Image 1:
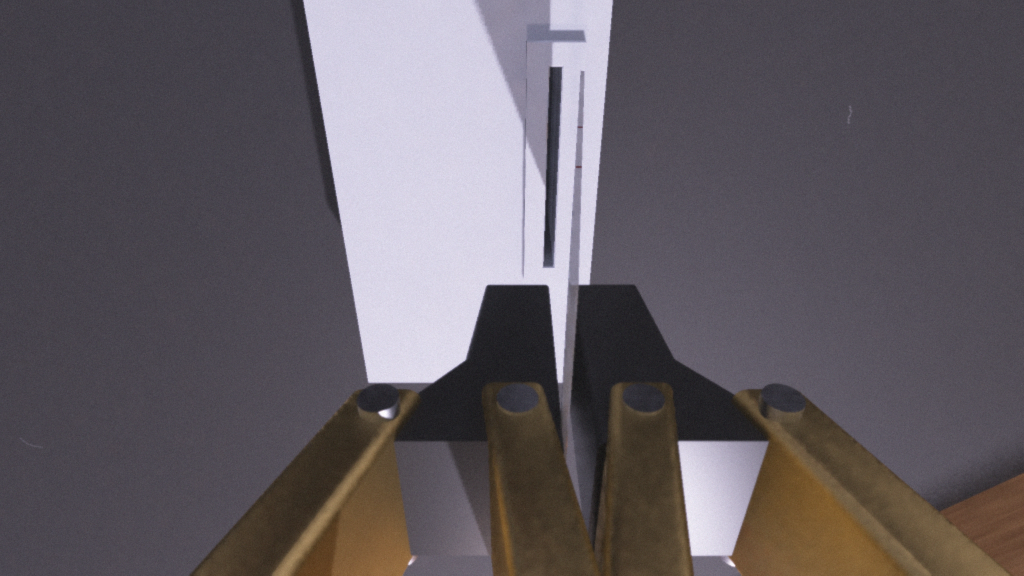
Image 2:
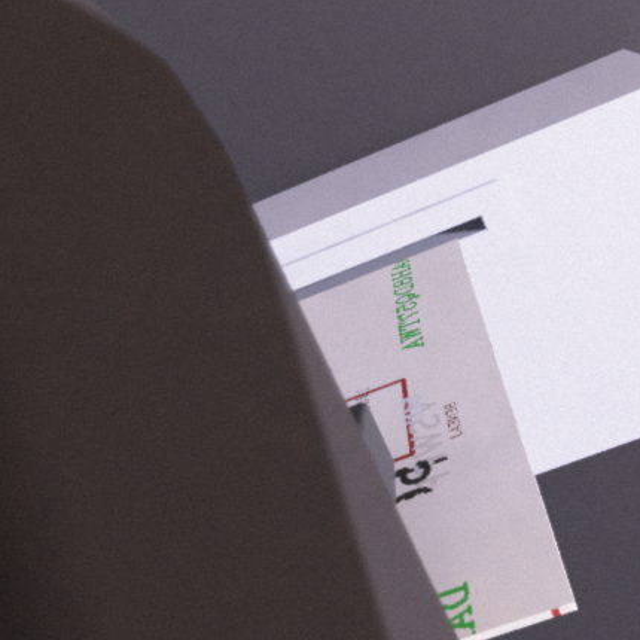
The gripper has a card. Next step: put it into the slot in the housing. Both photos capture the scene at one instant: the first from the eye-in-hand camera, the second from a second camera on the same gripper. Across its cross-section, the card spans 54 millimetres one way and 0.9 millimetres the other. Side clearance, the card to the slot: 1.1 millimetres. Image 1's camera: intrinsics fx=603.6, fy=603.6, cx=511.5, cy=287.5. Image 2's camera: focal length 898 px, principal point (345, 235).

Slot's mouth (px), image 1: (551, 176)
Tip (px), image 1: (575, 188)
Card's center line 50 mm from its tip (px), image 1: (569, 306)
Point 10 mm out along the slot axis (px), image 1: (554, 191)
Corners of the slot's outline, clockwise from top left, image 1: (549, 66), (562, 66), (553, 267), (543, 267)
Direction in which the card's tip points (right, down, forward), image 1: [0.11, -0.53, 0.84]
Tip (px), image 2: (321, 294)
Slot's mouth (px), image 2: (353, 274)
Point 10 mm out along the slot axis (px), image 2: (352, 292)
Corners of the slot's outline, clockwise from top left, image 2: (226, 318), (480, 216), (486, 229), (232, 330)
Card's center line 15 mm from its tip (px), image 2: (319, 334)
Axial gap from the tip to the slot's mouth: 18 mm
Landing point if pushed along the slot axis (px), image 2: (325, 263)
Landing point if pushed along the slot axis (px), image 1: (569, 161)

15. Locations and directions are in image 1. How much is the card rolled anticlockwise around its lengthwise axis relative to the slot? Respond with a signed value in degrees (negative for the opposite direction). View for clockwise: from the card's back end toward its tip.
0

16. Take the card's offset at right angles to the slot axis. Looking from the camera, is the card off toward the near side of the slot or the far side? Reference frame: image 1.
Near side

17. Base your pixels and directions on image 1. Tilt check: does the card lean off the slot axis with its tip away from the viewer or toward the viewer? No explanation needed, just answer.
Away

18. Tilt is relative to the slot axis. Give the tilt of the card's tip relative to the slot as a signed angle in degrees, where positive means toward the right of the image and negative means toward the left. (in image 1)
+6°

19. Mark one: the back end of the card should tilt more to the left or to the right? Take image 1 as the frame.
right

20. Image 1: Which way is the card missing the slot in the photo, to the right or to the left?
It's missing it to the right.
